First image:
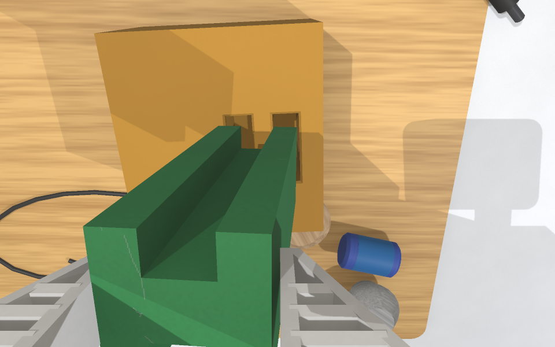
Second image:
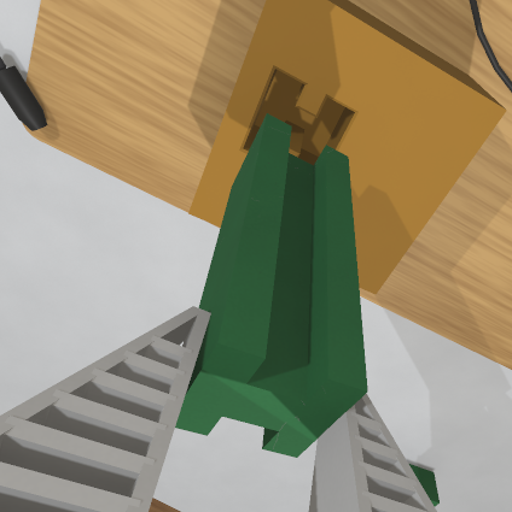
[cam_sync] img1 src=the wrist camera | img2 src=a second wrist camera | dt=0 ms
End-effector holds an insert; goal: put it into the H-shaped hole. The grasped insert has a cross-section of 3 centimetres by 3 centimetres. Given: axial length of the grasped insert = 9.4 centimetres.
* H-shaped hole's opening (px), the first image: (263, 150)
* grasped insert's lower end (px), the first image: (257, 164)
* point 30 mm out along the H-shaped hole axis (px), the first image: (261, 175)
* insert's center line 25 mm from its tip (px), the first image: (247, 184)
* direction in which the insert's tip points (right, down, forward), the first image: [0.09, -0.28, 0.96]
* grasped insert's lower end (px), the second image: (288, 171)
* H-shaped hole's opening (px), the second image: (297, 131)
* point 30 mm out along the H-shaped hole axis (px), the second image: (291, 158)
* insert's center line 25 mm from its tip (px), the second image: (284, 212)
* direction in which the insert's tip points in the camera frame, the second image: [-0.02, -0.69, 0.72]
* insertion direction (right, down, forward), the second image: [0.00, -0.59, 0.81]
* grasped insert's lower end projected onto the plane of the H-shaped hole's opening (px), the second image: (295, 143)
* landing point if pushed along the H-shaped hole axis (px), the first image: (260, 140)
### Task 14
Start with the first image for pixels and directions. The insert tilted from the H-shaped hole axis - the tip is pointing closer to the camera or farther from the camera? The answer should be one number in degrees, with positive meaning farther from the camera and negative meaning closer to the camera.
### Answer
5.3
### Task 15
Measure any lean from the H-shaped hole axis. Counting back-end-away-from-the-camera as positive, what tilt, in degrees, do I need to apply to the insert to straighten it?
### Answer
5.3 degrees
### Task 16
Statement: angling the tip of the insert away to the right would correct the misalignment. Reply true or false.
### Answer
false
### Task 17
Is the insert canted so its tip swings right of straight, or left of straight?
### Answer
Right
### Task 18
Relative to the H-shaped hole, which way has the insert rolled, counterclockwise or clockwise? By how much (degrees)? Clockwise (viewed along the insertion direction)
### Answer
2.6° clockwise
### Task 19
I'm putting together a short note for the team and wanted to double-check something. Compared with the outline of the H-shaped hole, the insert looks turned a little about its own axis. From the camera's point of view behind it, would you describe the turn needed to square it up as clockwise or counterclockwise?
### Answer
Counterclockwise
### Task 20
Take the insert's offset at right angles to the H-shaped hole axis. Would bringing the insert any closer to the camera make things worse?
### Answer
Yes
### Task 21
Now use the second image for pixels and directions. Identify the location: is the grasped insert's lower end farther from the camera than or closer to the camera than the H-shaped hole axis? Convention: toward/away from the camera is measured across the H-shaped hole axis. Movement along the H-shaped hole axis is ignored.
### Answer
farther
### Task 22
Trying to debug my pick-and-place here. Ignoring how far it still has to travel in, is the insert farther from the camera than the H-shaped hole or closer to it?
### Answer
Farther
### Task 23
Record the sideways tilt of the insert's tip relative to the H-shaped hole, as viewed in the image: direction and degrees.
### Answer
Left, 3.4°
